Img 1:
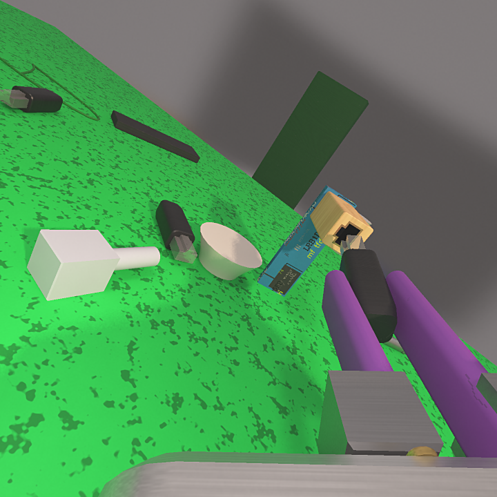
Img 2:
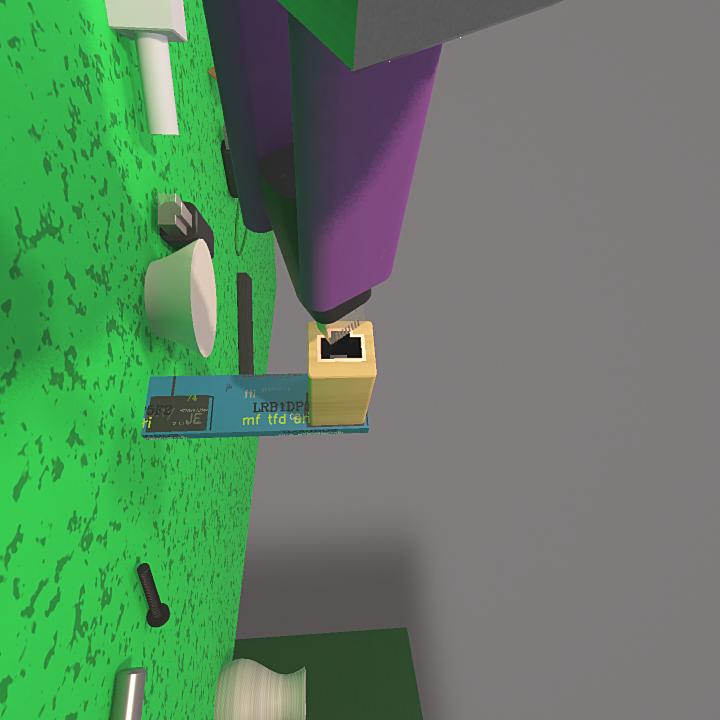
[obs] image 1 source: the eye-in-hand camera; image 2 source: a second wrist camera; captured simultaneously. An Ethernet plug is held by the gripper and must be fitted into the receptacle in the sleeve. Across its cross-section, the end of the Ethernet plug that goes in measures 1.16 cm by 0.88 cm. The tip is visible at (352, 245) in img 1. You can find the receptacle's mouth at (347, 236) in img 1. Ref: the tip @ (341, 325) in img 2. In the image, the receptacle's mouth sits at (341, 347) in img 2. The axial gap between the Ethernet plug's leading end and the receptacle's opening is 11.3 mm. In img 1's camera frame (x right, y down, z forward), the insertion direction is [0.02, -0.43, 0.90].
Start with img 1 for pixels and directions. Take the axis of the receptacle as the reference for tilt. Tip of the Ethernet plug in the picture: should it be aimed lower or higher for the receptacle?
lower
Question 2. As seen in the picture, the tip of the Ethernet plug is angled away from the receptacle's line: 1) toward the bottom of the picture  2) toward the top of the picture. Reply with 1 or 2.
2
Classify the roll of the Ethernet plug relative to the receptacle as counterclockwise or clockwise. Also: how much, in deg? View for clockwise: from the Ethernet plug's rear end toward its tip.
31° counterclockwise
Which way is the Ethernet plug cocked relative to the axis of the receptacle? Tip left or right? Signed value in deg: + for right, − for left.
6
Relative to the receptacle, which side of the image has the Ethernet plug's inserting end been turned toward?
Right
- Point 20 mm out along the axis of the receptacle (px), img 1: (358, 253)
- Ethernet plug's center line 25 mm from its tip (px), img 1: (361, 277)
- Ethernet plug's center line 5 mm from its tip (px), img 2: (339, 315)
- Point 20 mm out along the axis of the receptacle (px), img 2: (344, 310)
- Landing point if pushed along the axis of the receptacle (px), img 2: (340, 346)
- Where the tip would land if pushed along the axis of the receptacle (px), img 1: (346, 236)
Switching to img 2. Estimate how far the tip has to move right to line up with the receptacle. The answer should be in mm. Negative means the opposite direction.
0
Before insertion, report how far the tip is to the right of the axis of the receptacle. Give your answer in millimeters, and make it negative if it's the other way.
0
